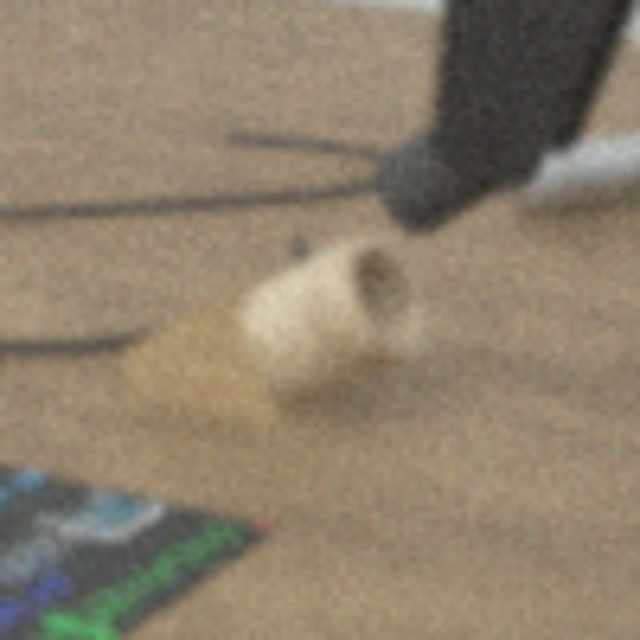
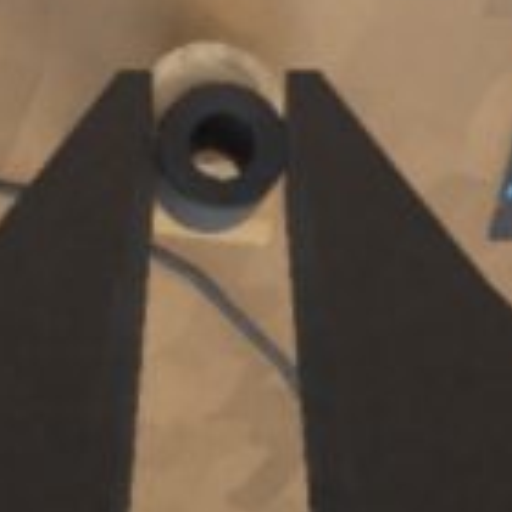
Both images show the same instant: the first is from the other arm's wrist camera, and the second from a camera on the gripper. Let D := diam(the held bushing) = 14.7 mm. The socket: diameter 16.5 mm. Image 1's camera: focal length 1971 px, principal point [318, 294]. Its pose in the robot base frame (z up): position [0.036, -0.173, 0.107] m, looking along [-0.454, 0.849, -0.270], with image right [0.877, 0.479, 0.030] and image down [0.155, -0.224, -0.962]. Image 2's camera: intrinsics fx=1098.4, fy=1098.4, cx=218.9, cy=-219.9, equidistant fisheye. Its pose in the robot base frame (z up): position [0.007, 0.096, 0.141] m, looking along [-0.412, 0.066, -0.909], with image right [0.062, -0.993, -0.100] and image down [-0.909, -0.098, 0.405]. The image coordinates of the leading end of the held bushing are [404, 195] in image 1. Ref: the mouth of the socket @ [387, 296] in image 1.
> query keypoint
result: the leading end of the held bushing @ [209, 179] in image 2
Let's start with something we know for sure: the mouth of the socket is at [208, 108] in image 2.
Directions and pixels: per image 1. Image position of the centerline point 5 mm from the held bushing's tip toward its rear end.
[427, 181]
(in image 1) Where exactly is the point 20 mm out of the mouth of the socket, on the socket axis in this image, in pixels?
[487, 248]
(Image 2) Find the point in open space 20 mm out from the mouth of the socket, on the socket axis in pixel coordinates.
[207, 63]
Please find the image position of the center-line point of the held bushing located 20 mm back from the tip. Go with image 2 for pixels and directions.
[220, 150]
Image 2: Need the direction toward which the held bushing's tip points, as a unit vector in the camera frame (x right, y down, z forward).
[-0.07, 0.50, 0.86]
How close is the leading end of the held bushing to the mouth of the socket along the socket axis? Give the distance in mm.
12 mm
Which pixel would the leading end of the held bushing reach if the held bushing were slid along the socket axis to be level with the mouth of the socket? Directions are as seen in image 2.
[210, 198]
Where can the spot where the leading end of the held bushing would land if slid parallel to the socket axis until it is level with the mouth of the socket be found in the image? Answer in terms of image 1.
[347, 225]
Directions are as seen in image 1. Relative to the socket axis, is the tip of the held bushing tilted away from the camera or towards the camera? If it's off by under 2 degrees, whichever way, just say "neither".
Away
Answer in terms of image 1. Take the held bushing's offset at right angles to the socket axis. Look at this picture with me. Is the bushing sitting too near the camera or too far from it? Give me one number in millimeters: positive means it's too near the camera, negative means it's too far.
+2 mm
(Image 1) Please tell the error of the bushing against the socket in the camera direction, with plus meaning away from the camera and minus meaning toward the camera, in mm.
-2 mm
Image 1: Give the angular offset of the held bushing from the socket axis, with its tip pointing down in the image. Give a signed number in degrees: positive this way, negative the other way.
3
